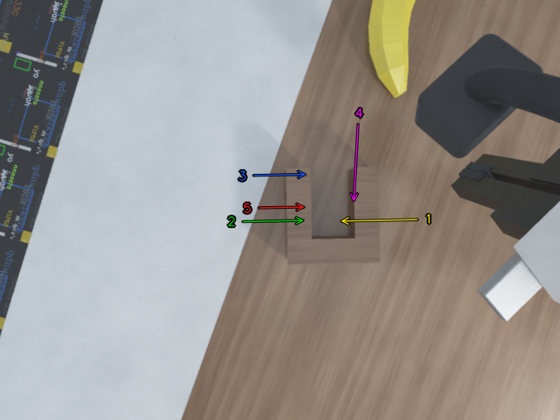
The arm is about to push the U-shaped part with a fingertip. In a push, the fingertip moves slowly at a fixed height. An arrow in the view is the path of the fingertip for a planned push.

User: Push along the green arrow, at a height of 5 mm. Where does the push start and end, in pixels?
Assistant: From [242, 221] to [302, 220]

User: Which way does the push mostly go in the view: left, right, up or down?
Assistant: right

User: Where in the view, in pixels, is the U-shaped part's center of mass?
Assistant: [331, 221]

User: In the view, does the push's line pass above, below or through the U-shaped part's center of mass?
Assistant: Through it

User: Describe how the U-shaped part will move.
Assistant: It slides along with almost no turn.
